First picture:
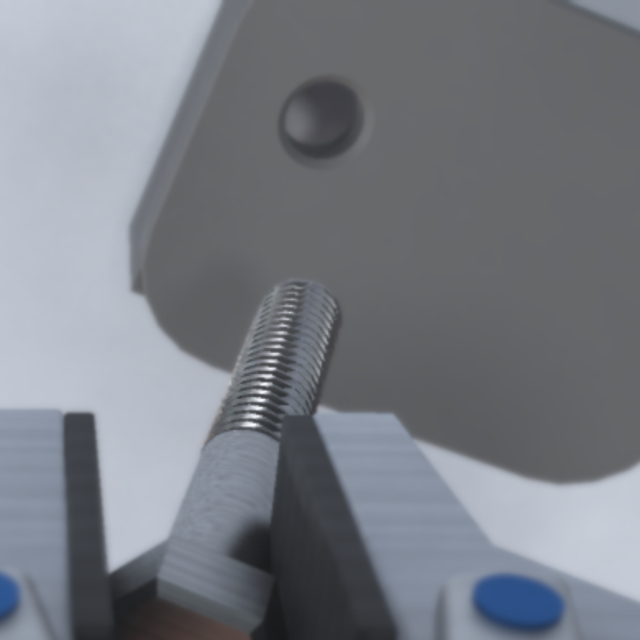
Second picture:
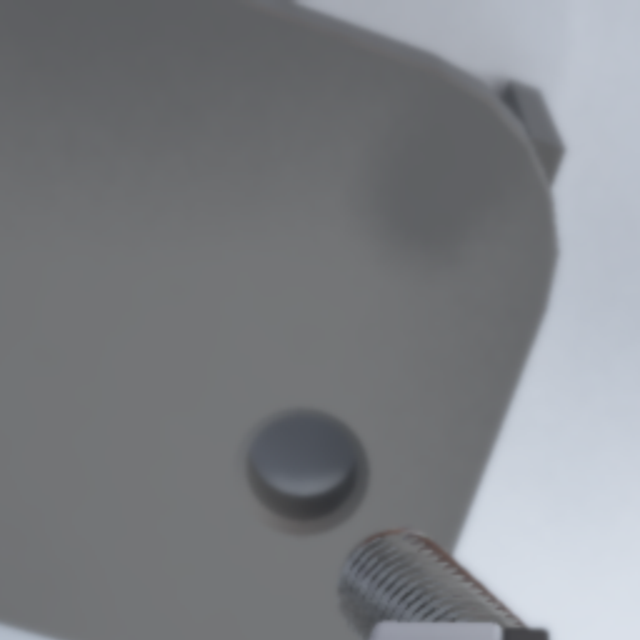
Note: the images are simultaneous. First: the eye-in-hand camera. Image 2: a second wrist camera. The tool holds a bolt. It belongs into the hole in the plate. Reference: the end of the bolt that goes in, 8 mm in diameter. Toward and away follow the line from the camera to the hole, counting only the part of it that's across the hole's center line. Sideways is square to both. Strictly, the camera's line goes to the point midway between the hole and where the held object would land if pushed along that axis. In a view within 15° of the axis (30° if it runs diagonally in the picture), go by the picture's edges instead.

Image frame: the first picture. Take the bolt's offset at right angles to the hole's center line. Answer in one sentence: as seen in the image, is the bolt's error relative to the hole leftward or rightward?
Its error is leftward.

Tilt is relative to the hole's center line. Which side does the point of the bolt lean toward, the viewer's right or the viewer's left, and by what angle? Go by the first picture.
The viewer's right, 16°

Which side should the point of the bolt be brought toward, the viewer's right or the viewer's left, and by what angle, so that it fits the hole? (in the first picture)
The viewer's left, 16°

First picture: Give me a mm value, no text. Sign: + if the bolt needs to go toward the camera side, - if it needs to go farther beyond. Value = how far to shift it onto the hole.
3.6

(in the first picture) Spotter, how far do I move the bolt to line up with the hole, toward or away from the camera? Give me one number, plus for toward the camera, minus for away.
+3.6 mm
